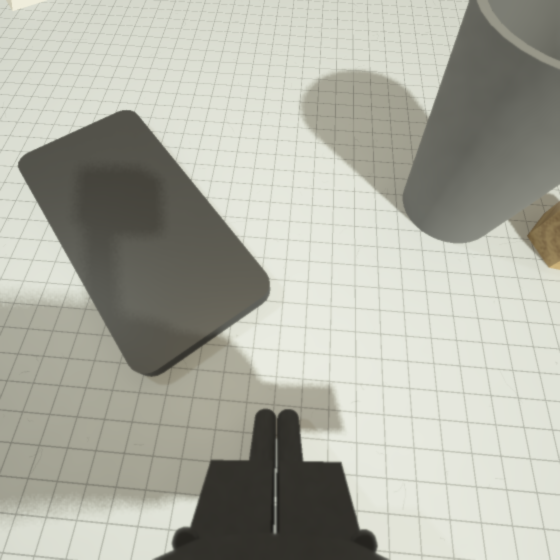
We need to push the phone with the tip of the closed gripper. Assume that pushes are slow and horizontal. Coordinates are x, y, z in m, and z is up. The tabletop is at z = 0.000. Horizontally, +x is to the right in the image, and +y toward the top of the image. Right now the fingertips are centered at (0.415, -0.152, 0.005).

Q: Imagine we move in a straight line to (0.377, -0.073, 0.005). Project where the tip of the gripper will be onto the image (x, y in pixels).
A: (204, 260)

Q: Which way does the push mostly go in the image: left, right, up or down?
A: up

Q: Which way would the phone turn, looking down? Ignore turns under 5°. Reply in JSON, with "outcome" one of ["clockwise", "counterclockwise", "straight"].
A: {"outcome": "counterclockwise"}
